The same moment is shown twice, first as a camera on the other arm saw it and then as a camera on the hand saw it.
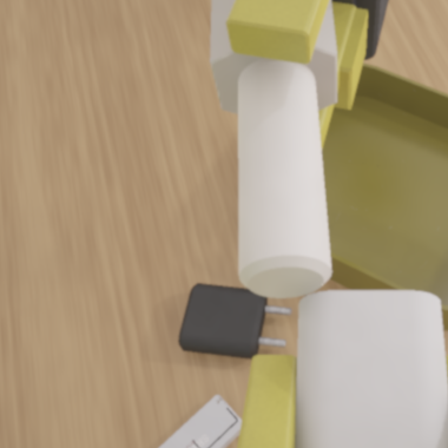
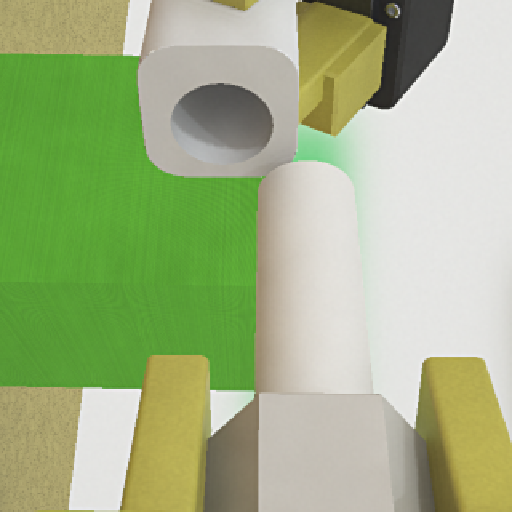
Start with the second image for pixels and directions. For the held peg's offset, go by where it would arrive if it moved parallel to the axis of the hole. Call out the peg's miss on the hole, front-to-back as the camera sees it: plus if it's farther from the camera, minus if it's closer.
+17.7 mm
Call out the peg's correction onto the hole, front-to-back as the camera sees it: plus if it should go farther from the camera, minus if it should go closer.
-17.7 mm
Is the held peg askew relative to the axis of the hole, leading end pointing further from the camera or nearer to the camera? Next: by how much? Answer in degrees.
Nearer, 4.7°
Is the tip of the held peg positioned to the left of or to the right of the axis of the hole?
Right
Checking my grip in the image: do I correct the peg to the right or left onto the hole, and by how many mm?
Left, 19.0 mm
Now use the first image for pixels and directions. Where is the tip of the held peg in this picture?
(286, 283)
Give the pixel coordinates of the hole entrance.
(357, 314)
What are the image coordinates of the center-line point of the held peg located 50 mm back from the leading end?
(278, 119)
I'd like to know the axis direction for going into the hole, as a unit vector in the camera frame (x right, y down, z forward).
[0.00, 0.87, -0.50]
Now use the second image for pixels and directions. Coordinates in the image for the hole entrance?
(221, 125)
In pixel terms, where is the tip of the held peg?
(305, 188)
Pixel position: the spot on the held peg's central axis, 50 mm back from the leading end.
(313, 378)
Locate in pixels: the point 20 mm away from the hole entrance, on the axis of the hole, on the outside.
(217, 186)
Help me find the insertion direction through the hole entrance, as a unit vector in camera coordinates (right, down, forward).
[0.02, -0.66, 0.75]
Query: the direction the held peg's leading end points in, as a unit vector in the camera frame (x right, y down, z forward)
[0.02, -0.72, 0.69]
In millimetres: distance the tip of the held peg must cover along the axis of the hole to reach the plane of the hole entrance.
0.9 mm
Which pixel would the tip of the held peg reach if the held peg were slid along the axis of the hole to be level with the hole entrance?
(305, 185)
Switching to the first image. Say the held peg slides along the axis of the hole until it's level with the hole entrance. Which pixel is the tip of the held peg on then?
(285, 286)
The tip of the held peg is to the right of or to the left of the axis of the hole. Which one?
Left
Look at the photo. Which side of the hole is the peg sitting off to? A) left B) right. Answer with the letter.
A
